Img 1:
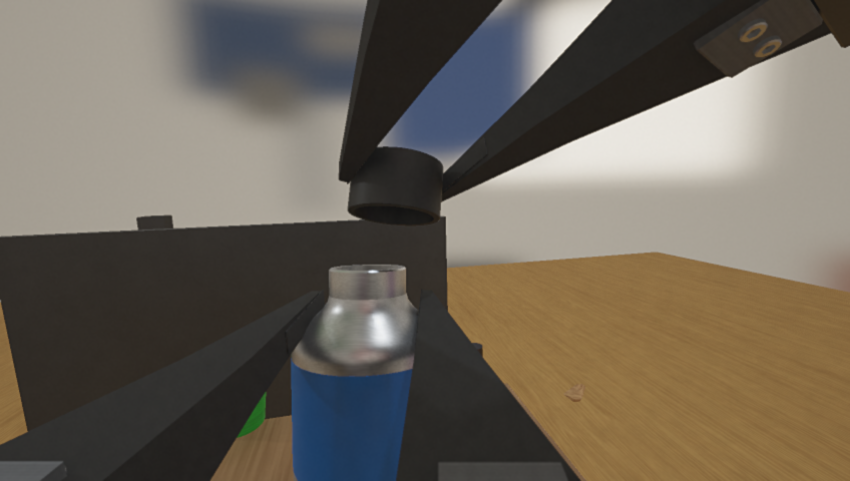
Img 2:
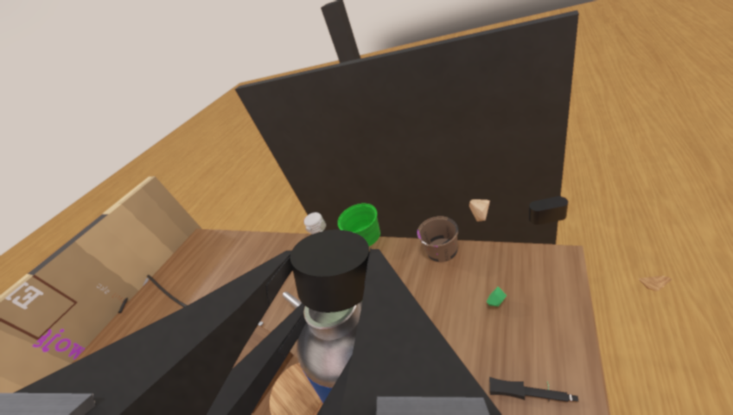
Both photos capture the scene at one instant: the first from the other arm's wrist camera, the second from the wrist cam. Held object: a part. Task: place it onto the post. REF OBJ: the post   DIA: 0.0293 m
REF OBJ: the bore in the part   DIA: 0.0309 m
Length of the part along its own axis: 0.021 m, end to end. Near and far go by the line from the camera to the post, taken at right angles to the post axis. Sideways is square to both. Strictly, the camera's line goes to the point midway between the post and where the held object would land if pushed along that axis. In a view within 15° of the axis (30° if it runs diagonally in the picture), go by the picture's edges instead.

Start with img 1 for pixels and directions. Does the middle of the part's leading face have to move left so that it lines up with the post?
Yes
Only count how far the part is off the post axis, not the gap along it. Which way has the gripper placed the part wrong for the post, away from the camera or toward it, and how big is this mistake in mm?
Toward the camera, 1 mm.
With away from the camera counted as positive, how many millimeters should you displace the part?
1 mm
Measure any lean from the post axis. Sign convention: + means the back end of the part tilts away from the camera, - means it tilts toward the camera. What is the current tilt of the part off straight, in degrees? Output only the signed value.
+9
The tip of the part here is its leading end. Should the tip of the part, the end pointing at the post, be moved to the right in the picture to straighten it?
Yes
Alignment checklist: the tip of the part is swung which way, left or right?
left
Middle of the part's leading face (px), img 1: [394, 216]
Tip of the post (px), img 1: [367, 267]
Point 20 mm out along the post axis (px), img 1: [367, 215]
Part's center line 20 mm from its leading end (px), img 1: [398, 166]
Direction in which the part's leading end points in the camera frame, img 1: [-0.07, 0.98, -0.16]
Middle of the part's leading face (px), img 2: [334, 285]
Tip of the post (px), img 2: [330, 304]
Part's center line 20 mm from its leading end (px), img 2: [330, 251]
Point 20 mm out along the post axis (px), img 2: [318, 278]
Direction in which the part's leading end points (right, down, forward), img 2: [0.04, 0.88, 0.47]
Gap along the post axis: 20 mm
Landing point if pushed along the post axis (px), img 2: [344, 311]
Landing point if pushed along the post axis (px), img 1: [394, 267]
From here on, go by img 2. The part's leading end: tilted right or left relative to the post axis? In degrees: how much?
Left, 11 degrees
